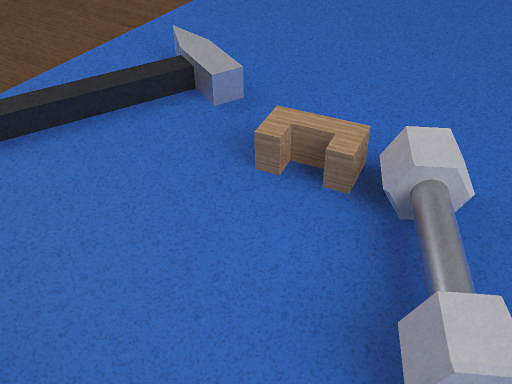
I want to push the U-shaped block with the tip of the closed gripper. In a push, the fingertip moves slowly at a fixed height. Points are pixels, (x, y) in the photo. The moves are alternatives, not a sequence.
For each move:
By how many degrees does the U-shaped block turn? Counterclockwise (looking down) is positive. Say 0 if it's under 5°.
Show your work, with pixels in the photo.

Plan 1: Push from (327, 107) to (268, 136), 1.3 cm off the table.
Center of mass: (313, 145)
Looking along the push, its line passes 3.6 cm right of the center of mass.
Pushing on the right turns it counterclockwise.
Answer: 21

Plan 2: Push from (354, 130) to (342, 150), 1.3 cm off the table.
Center of mass: (313, 145)
Looking along the push, its line passes 2.0 cm left of the center of mass.
Pushing on the left turns it clockwise.
Answer: -20
